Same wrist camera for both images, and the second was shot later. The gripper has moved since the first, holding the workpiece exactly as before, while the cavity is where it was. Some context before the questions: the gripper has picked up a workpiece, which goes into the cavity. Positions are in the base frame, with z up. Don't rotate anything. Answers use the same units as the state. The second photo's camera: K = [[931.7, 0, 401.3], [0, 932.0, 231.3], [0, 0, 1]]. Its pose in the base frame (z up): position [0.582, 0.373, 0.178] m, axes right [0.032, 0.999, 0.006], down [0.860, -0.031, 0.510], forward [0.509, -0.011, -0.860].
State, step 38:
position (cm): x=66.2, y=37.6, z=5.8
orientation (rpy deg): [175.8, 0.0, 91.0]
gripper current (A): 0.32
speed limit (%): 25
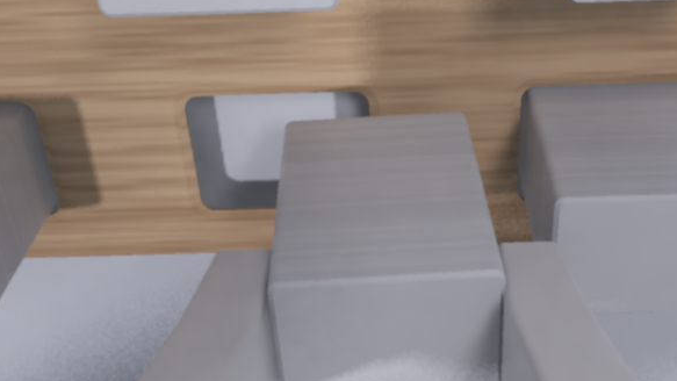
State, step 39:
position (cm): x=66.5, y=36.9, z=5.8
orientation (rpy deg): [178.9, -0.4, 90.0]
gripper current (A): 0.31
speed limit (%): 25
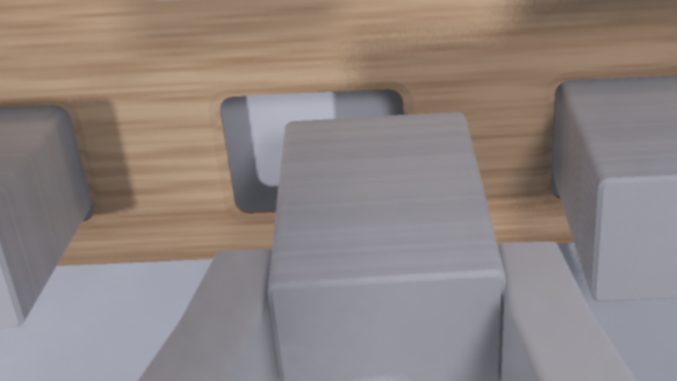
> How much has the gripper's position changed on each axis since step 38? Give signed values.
x=0.3, y=-0.7, z=0.0
